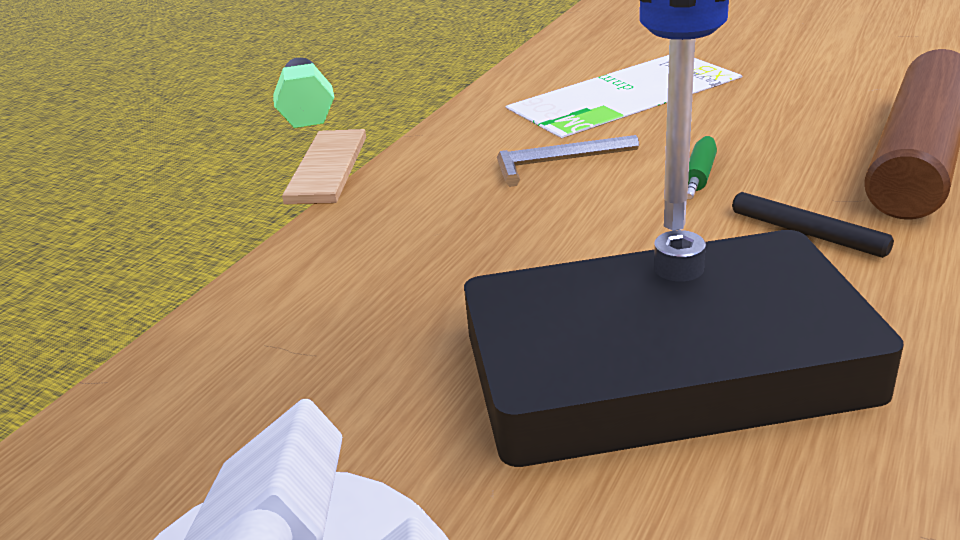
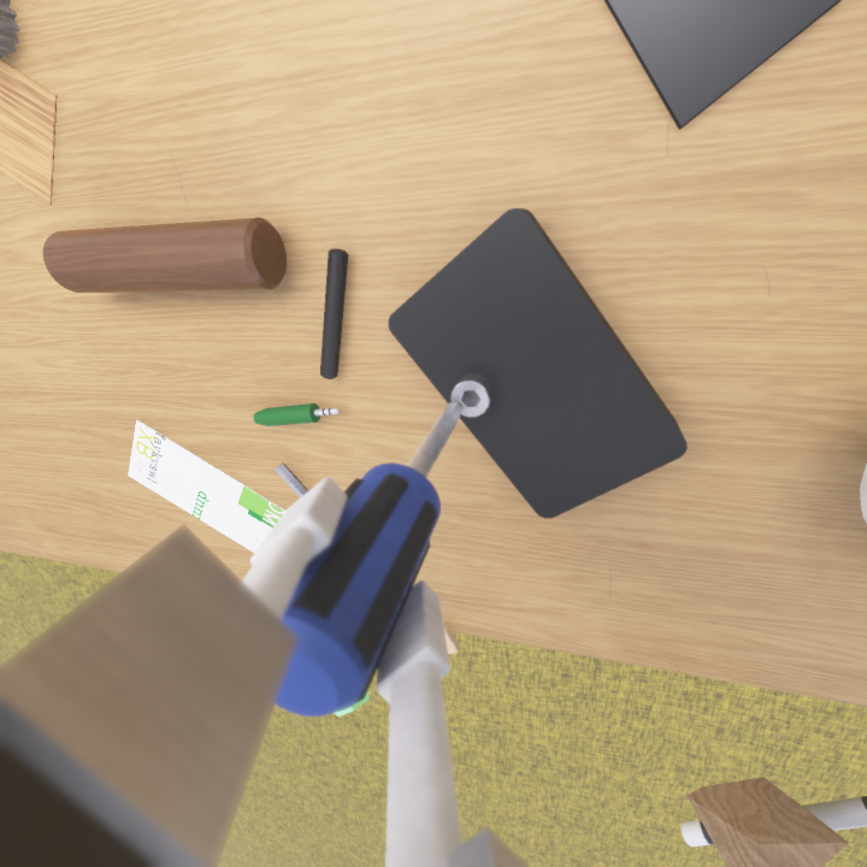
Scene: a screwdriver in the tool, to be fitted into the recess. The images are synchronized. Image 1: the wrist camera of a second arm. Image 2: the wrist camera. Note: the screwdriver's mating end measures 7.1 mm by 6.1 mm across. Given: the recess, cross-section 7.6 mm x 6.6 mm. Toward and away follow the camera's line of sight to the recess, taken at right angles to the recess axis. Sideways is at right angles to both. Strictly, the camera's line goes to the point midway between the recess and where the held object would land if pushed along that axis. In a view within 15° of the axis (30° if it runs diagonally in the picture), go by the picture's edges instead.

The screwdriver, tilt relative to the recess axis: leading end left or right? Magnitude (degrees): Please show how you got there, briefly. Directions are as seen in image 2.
Leading end at (454, 409)
50 mm back along its center line: (416, 471)
If it were straight, that would be at (416, 471)
The difference has a component of 0.0 px left
At about 3.29 px/mm, that's 0.0 / 3.29 = 0.0 mm
Its rear end leans asin(0.0 / 50) = 0° that way
So: 0°

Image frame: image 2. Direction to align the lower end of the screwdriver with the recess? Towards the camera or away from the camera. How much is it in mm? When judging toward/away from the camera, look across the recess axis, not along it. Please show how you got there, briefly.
Image 2: leading end at (454, 409), recess at (469, 399)
Image 1: leading end at (674, 226), recess at (680, 242)
Let g be the gap along the axis, d the offset away from image 2's camera, and s the offset to the right in image 2
s ≈ -3.3 mm
In image 2 it looks 6.3 mm out along the axis: 0.41 g + 0.91 d + 0.02 s = 6.3
In image 1 it looks 5.0 mm out along the axis: 0.86 g + 0.37 d - 0.36 s = 5.0
Solving: g = 1.8 mm, d = 6.2 mm
So: towards, 6.2 mm
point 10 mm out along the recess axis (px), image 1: (681, 213)
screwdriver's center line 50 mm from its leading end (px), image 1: (680, 74)
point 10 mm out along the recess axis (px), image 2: (464, 409)
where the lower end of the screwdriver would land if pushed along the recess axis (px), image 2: (455, 407)
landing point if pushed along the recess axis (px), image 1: (674, 231)
